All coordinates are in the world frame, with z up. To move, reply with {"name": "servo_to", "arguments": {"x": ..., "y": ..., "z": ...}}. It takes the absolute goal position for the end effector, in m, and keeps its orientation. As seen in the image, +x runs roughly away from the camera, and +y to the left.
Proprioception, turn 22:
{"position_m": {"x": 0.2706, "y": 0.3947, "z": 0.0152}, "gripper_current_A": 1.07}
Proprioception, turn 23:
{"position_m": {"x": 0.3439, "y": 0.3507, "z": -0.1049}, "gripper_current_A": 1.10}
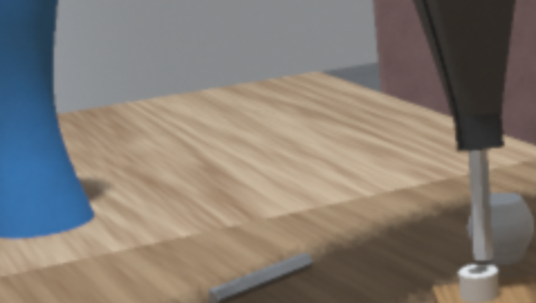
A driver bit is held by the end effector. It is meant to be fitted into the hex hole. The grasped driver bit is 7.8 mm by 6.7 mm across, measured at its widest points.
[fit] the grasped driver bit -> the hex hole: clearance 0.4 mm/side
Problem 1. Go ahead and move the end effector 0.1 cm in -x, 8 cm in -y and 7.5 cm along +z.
{"name": "servo_to", "arguments": {"x": 0.3429, "y": 0.2707, "z": -0.0299}}
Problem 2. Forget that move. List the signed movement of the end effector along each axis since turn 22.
{"x": 0.0733, "y": -0.0440, "z": -0.1201}
